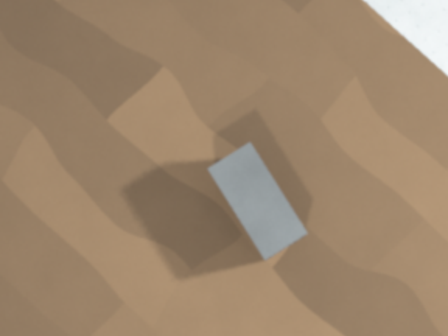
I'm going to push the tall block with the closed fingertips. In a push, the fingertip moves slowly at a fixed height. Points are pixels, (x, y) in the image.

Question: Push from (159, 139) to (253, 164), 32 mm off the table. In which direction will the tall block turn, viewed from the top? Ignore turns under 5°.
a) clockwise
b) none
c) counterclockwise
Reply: a
